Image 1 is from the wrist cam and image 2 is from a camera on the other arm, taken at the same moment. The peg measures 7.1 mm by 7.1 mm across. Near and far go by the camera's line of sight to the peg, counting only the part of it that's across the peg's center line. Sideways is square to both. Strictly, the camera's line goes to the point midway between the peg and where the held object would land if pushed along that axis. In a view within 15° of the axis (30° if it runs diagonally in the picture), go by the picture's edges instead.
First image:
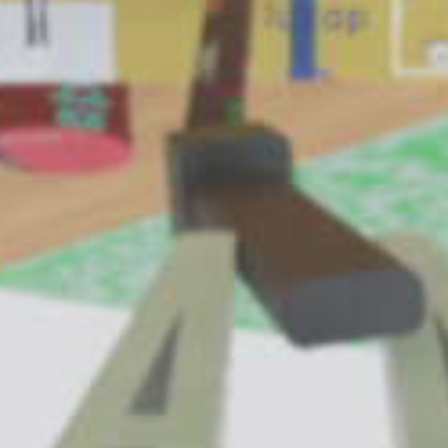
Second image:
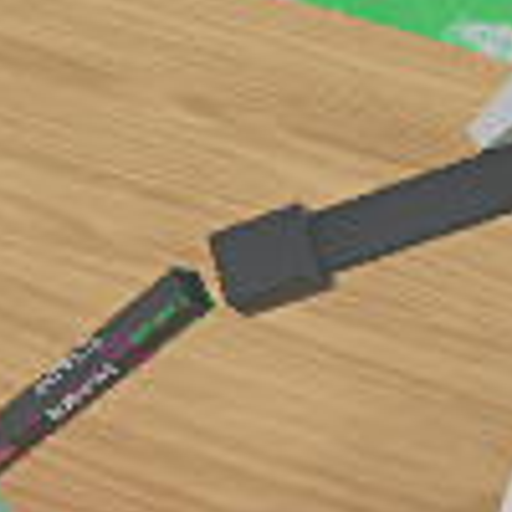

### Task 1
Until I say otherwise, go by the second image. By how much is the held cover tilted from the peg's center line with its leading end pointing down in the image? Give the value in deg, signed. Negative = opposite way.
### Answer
-19
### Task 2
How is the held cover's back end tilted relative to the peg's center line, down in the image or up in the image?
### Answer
down
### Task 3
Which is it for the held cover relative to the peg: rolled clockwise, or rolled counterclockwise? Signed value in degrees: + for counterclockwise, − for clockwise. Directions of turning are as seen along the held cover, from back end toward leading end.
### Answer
4
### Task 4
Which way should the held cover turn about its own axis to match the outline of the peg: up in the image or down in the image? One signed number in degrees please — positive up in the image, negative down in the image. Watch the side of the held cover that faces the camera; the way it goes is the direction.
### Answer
4
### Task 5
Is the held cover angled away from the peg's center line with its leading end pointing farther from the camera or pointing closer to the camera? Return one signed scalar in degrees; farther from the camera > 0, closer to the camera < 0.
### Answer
-11
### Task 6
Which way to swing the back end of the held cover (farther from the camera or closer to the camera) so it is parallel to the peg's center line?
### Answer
closer
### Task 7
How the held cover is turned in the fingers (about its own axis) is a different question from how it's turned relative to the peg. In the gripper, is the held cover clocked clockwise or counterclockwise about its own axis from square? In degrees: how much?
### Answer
5° counterclockwise
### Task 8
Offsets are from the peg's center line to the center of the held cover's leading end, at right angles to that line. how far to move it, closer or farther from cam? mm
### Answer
closer, 0.8 mm
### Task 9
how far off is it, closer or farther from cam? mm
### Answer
farther, 0.8 mm
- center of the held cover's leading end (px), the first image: (218, 177)
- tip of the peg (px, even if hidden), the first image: (209, 171)
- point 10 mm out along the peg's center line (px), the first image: (204, 212)
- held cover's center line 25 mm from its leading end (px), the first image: (255, 213)
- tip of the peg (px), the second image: (194, 287)
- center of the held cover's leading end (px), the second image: (227, 277)
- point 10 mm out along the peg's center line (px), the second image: (239, 250)
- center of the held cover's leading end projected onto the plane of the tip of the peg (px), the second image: (203, 295)
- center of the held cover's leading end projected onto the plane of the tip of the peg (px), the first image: (220, 157)
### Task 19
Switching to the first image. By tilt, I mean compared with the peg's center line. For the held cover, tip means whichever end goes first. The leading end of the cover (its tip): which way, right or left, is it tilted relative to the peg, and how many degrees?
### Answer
Left, 9°
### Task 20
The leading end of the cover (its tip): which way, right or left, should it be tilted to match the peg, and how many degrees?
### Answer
Right, 9°
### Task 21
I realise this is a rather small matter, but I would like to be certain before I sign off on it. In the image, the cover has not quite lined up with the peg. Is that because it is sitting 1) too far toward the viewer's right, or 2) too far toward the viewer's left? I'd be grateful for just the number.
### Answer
1
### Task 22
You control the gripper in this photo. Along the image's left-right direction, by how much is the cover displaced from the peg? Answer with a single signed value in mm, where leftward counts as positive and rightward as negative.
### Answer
-1.1 mm
